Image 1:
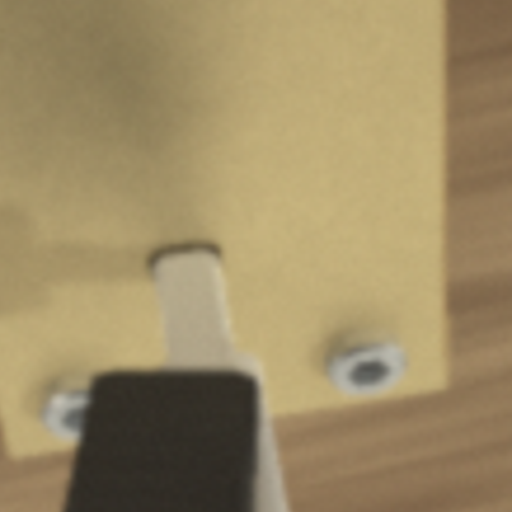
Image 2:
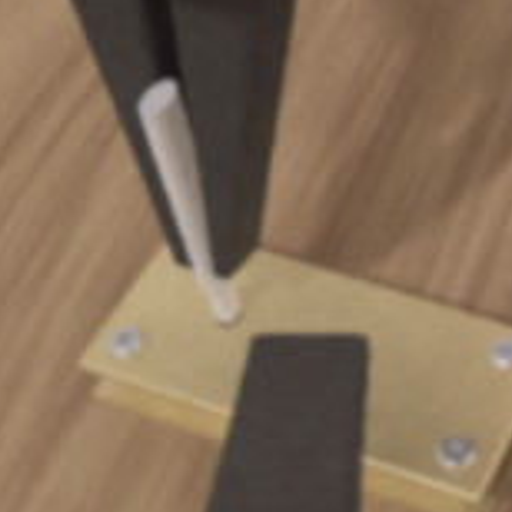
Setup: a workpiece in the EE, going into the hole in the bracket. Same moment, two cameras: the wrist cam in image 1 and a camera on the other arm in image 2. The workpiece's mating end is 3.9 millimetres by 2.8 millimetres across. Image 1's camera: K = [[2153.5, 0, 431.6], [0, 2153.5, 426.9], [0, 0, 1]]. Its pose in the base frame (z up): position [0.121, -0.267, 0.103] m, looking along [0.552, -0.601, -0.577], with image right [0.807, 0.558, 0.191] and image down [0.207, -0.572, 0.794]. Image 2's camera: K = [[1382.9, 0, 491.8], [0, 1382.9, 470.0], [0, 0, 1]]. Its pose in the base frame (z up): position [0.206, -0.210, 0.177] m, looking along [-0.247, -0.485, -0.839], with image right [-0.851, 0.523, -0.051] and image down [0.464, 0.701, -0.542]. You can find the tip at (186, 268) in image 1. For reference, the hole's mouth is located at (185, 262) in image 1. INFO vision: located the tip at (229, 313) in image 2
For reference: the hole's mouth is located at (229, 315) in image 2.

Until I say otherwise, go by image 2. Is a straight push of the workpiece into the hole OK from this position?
Yes. It's lined up and straight, so slide it straight in.
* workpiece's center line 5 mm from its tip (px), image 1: (197, 333)
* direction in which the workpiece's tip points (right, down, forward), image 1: [-0.19, -0.79, 0.58]
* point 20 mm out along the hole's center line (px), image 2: (198, 222)
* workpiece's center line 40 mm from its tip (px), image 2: (161, 108)
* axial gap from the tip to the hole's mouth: 0 mm
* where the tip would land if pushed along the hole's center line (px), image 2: (229, 315)
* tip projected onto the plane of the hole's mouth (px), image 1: (185, 262)

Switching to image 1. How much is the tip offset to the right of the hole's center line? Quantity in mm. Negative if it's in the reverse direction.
0
